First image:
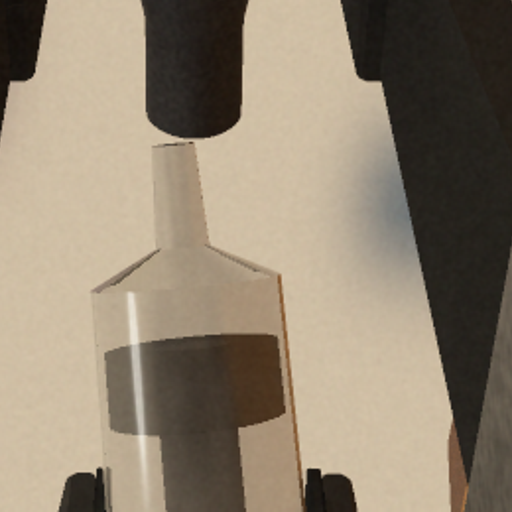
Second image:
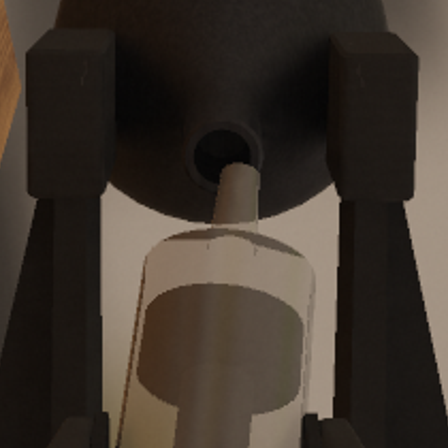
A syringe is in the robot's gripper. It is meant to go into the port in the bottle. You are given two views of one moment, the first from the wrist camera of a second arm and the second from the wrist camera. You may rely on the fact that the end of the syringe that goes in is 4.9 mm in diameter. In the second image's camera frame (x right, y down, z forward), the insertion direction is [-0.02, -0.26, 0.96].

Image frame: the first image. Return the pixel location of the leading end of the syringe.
(173, 144)
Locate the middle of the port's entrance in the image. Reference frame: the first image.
(193, 114)
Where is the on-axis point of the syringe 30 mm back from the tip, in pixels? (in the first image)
(204, 497)
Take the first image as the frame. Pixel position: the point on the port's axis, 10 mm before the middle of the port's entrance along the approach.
(193, 204)
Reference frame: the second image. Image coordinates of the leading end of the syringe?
(240, 174)
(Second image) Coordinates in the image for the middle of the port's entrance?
(222, 156)
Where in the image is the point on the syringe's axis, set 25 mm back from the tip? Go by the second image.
(216, 395)
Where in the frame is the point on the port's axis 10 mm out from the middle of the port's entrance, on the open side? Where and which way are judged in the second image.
(222, 188)
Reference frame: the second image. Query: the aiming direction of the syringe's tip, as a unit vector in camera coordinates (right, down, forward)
[0.08, -0.78, 0.62]
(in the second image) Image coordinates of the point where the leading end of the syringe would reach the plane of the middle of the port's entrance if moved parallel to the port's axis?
(239, 166)
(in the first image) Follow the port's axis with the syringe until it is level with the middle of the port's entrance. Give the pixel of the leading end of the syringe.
(173, 121)
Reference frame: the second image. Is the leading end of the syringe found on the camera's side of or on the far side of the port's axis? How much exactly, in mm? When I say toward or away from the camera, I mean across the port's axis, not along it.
Far side, 1.1 mm
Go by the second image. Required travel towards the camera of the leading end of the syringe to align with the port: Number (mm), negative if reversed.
1.1
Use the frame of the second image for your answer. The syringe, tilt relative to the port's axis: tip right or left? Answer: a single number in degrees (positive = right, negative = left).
7
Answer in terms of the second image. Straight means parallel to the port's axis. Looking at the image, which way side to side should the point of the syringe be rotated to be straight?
Left
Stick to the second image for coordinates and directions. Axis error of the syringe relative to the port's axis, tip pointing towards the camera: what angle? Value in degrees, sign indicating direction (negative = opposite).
37
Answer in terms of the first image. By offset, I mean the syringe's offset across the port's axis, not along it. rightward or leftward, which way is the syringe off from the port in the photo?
leftward
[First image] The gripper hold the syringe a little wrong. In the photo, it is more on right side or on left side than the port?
Left side
